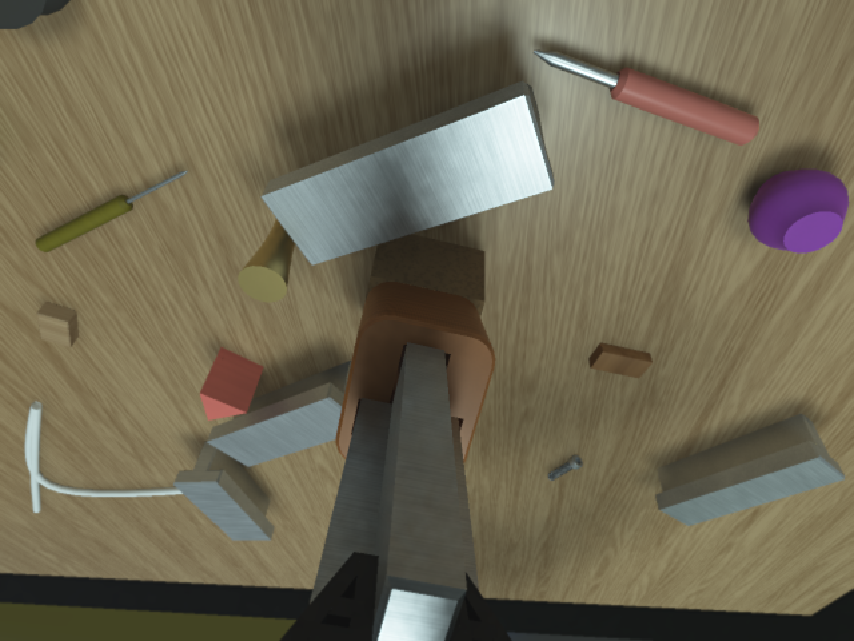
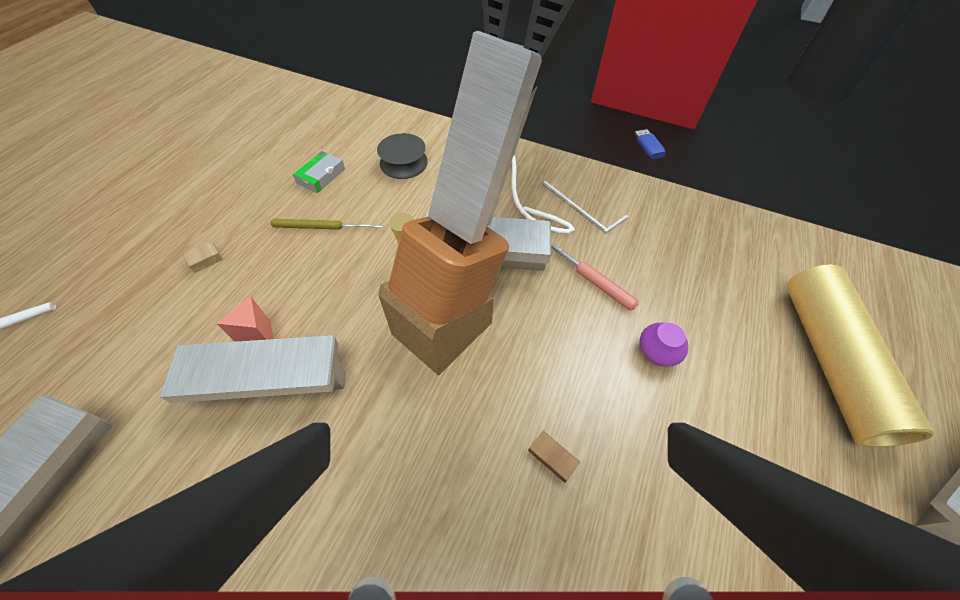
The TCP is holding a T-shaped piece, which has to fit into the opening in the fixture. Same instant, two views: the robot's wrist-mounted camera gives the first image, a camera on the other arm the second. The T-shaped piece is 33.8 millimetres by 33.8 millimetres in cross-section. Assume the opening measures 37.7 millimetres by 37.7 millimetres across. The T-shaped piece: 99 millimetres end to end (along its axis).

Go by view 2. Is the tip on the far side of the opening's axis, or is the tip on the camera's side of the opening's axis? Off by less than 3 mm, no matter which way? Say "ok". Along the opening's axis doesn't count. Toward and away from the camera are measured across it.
far side
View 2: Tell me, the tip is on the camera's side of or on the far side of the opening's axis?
far side
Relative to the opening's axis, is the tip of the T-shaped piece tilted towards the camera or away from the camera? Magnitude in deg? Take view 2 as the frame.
towards, 1°
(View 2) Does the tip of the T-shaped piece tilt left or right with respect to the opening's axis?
right
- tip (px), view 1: (414, 390)
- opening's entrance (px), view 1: (414, 398)
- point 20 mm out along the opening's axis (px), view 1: (415, 428)
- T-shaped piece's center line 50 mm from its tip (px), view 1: (410, 480)
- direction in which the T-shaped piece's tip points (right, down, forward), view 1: [-0.01, -0.33, 0.95]
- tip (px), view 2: (466, 226)
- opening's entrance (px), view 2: (461, 233)
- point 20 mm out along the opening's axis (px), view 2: (471, 203)
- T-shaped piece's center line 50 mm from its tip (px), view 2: (490, 145)
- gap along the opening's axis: 0.3 cm
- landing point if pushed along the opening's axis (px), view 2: (464, 231)
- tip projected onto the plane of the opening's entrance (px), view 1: (414, 385)
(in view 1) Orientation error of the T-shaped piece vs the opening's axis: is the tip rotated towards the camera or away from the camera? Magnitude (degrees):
away, 1°
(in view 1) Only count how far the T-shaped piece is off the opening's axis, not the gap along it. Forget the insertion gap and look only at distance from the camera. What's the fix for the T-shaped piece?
Move it away from the camera.
